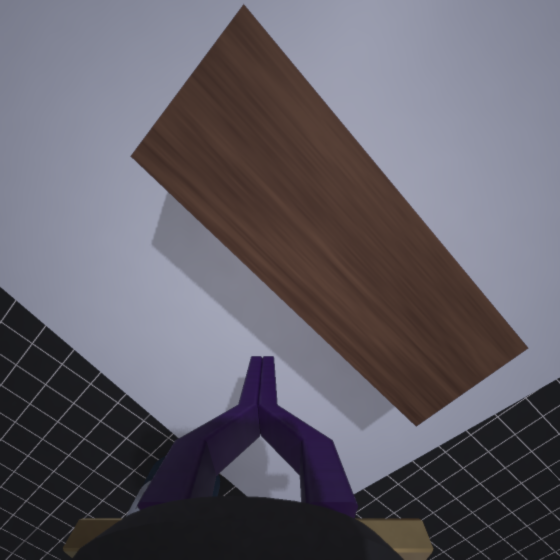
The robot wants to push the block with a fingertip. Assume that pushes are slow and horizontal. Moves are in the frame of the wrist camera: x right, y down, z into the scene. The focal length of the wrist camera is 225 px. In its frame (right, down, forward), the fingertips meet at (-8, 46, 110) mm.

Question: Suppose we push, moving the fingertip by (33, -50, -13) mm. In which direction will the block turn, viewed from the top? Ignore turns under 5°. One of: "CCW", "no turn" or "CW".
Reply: no turn
